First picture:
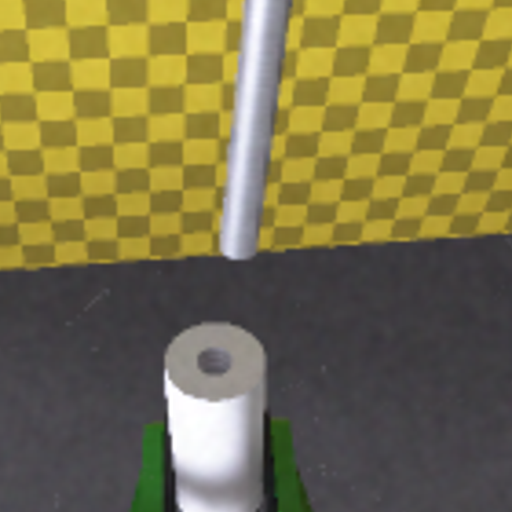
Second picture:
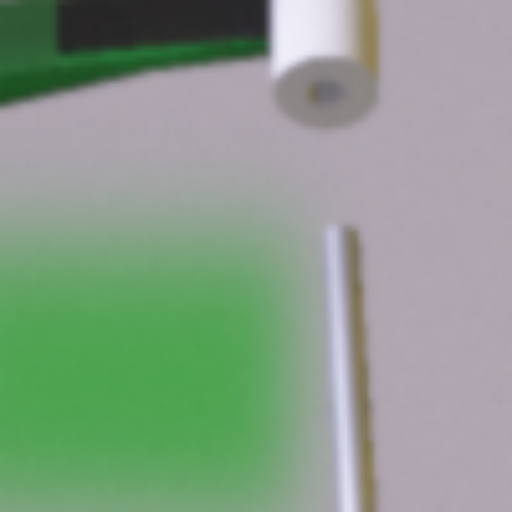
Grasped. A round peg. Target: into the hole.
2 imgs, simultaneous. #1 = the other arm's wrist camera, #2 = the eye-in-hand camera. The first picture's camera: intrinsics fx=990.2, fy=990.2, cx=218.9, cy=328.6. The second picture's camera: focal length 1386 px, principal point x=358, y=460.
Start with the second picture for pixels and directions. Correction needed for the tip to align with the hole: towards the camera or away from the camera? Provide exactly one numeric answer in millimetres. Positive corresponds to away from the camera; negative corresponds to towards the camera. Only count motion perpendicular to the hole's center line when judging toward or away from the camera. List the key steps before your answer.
The second picture: tip at x=340, y=235, hole at x=326, y=93
The first picture: tip at x=238, y=246, hole at x=214, y=361
Let g be the gap along the axis, d the offset away from the second picture's camera, and s the offset to the right in the second picture
s ≈ 1.6 mm
In the second picture it looks 16.2 mm out along the axis: 0.74 g + 0.67 d = 16.2
In the first picture it looks 3.2 mm across the axis (right is positive): 1.0 d + 0.02 s = 3.2
Solving: g = 19.0 mm, d = 3.2 mm
Answer: -3.2
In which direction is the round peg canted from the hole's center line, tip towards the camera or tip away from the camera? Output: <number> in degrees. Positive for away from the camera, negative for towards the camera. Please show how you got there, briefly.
If it were straight, the round peg would be seen about 53° from end-on
It's seen about 59° from end-on
Its tail end leans 59 - 53 = 6° away from the camera, so its tip points towards the camera
Answer: -6
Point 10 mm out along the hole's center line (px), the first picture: x=212, y=309
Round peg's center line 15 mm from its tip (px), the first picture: x=251, y=140
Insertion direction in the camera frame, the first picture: [0.02, 0.65, 0.76]
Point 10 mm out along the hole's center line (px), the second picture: x=326, y=157
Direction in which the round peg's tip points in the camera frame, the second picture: [-0.06, -0.93, 0.37]
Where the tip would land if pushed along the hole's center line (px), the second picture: x=339, y=111
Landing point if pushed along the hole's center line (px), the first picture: x=239, y=350
